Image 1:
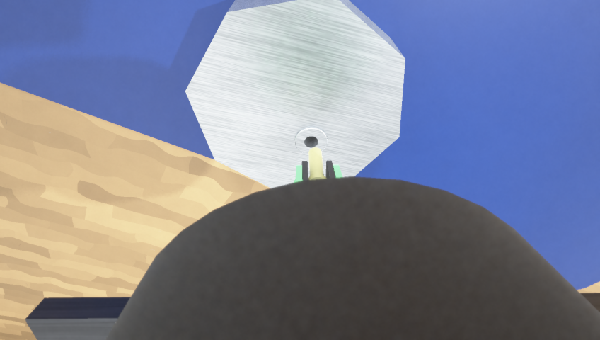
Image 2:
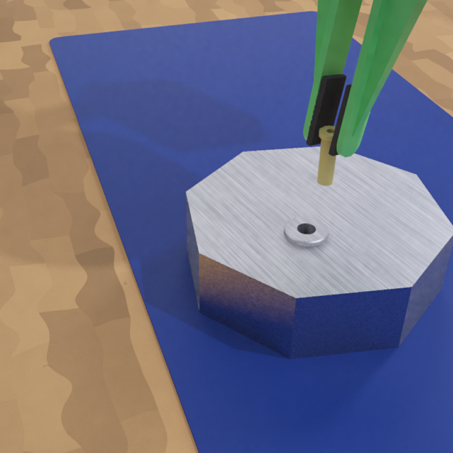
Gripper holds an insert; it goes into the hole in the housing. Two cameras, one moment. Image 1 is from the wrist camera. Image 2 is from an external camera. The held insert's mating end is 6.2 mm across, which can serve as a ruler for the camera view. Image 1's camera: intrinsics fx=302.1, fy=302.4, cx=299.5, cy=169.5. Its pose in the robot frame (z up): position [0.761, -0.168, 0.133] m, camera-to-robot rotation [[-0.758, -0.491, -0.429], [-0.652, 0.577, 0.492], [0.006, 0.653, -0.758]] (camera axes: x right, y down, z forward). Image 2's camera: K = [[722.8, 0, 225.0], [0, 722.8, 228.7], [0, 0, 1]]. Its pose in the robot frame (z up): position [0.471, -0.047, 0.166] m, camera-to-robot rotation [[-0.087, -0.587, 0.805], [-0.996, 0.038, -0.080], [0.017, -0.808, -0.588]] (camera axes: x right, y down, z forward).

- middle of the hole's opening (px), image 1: [311, 142]
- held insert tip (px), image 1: [315, 152]
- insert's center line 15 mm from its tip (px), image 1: [316, 174]
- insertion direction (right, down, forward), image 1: [-0.01, -0.65, 0.76]
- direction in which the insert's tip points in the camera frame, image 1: [-0.01, -0.65, 0.76]
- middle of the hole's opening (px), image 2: [306, 228]
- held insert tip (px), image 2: [324, 181]
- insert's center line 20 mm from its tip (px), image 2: [330, 134]
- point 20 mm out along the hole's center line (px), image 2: [310, 185]
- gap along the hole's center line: 19.0 mm
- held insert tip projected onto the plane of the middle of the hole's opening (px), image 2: [320, 222]
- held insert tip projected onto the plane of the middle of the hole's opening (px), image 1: [313, 130]

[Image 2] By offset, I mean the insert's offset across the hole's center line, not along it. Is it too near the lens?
No

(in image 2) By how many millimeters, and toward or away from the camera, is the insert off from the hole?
5.4 mm away from the camera.
